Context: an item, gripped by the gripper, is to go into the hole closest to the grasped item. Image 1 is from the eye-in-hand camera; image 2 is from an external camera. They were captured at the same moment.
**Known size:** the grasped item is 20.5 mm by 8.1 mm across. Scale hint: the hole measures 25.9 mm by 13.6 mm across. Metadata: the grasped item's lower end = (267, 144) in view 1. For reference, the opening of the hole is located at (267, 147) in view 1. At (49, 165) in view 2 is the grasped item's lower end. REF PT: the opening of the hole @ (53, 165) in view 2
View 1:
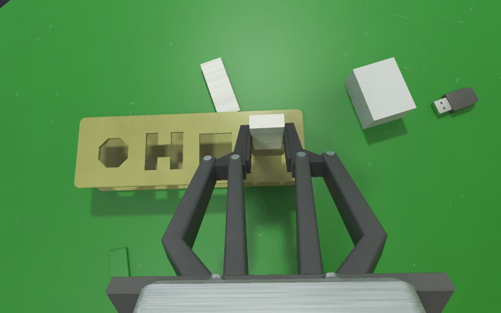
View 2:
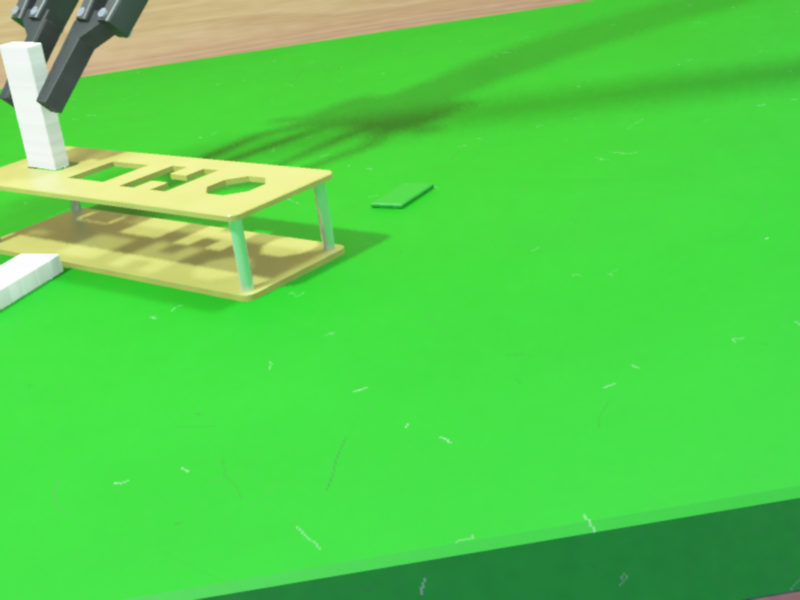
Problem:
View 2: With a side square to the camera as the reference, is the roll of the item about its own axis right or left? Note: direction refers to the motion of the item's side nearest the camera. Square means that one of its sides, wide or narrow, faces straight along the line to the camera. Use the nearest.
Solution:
Right
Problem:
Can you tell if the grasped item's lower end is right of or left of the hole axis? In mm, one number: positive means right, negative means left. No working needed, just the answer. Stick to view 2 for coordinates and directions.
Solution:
-1.8
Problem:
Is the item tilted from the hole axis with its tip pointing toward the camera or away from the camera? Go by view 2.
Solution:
Away
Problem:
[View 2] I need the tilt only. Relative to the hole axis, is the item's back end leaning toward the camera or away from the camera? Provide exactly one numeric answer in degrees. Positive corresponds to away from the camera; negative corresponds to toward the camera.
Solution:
-2
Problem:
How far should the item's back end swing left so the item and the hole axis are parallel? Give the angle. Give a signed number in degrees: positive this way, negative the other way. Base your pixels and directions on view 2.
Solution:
0
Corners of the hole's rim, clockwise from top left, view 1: (250, 139), (284, 138), (285, 155), (251, 156)
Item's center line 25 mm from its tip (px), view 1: (267, 135)
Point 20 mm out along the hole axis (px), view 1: (268, 140)
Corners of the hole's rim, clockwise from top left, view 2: (24, 167), (48, 159), (82, 162), (57, 171)
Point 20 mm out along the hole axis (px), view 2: (42, 122)
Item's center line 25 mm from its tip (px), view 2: (36, 112)
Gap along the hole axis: 0.5 mm
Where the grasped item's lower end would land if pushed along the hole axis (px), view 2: (49, 166)
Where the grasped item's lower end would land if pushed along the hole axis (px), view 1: (267, 144)
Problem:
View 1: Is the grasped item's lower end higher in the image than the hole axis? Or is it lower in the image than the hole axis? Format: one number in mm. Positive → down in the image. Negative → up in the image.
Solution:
-2.2
